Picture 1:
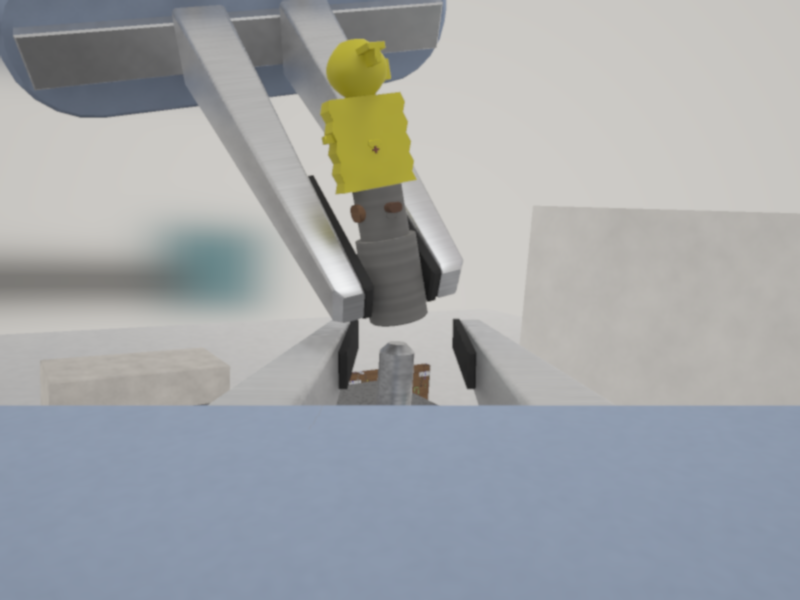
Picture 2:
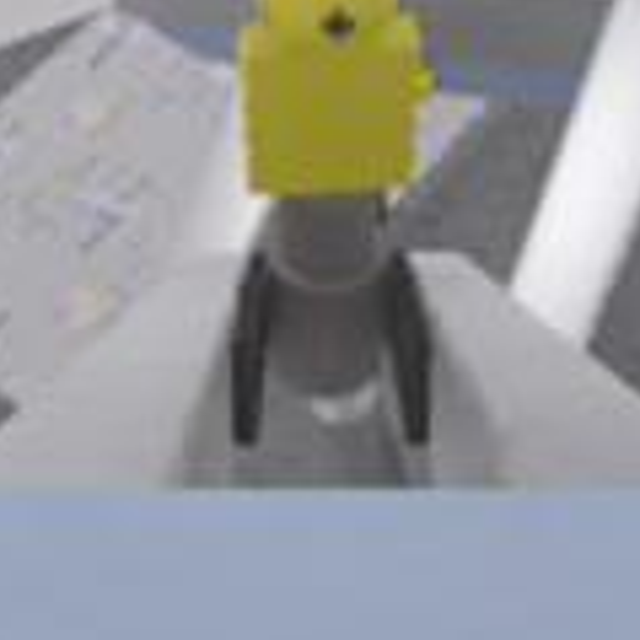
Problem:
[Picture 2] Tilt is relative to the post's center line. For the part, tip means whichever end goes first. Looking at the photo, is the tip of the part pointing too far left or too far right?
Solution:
It's pointing too far left.
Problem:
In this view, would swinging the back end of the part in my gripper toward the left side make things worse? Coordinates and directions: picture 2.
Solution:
No
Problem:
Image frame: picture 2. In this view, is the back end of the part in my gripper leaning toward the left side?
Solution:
No
